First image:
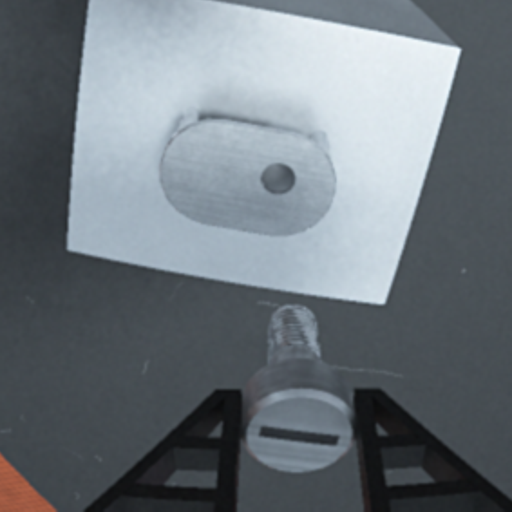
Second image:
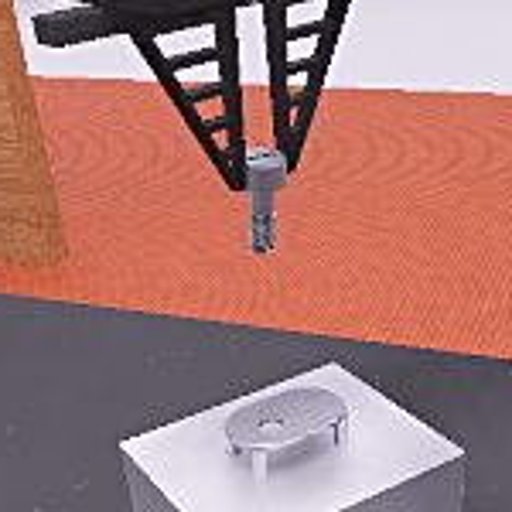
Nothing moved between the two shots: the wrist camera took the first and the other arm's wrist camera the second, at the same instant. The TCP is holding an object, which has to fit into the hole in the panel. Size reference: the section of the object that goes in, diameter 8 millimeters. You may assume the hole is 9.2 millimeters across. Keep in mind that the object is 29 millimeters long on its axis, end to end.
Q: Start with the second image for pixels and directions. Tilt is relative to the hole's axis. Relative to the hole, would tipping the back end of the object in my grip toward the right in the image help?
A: No
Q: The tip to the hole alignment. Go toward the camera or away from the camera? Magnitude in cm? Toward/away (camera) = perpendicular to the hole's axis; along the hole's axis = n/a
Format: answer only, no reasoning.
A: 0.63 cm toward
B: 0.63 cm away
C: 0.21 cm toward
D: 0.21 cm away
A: B
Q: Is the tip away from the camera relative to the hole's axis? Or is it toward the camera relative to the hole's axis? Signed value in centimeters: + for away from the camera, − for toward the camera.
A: -0.63
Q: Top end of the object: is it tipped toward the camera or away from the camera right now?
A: toward
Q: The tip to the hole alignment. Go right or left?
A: Left
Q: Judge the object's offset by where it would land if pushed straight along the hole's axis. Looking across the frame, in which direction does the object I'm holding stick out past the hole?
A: To the right.
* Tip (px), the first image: (292, 323)
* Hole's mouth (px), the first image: (278, 178)
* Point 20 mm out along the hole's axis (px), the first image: (278, 215)
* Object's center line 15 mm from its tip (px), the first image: (295, 376)
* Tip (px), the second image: (262, 248)
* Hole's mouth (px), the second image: (271, 424)
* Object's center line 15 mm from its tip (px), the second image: (261, 201)
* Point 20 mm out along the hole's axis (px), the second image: (266, 376)
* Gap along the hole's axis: 6.88 cm
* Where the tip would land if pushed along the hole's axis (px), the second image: (277, 433)
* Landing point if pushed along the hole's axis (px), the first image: (287, 157)
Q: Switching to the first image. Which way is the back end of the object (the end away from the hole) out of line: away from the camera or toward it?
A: Toward it
